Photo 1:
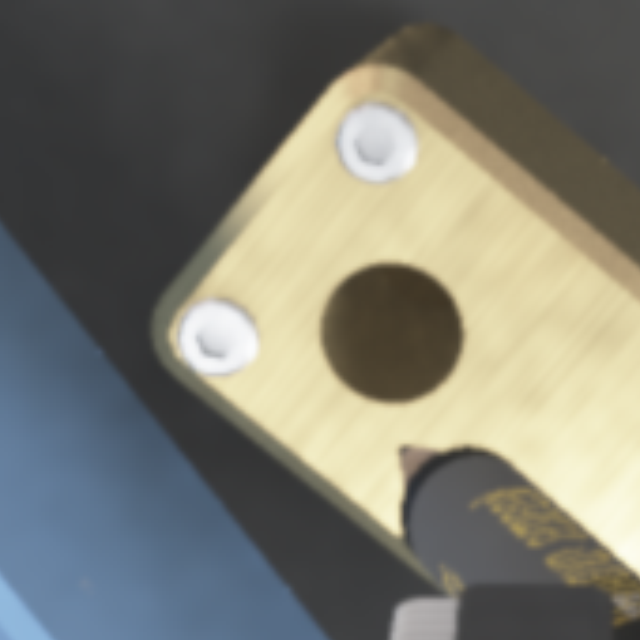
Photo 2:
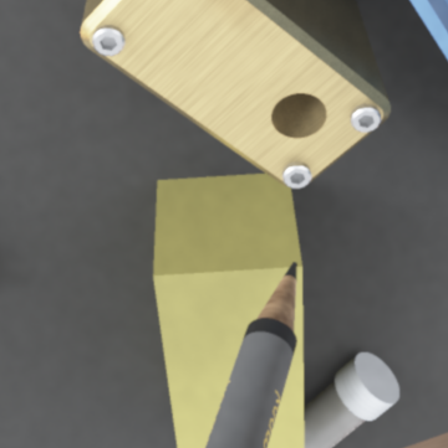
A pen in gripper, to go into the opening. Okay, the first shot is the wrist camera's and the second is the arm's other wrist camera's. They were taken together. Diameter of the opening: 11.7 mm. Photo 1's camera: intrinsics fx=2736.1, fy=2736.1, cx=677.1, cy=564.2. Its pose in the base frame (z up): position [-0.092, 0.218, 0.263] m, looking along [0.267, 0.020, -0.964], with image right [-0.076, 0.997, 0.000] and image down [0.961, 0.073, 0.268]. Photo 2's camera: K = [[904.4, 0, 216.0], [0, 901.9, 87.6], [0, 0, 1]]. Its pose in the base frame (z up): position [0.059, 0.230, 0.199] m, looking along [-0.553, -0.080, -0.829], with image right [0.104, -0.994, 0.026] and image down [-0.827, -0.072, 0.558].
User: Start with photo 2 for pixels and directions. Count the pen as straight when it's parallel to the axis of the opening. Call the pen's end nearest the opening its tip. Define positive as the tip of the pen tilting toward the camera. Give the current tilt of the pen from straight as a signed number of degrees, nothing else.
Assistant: -3.7
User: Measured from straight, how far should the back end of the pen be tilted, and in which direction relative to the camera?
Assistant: 3.7°, away from the camera
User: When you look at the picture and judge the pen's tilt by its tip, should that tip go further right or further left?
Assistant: The tip should go further left.
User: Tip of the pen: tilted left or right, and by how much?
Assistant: Right by 17.7°
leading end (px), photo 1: [403, 450]
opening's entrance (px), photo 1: [392, 333]
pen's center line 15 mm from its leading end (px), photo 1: [458, 504]
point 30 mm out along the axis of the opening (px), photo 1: [348, 413]
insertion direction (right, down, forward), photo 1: [0.00, -0.27, 0.96]
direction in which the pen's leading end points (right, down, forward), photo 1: [-0.31, -0.26, 0.92]
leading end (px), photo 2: [294, 263]
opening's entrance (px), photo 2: [299, 116]
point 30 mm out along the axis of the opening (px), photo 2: [315, 212]
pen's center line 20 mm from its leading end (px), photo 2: [266, 353]
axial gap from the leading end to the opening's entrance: 42.7 mm
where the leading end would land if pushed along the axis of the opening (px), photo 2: [274, 117]
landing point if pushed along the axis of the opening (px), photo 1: [454, 329]
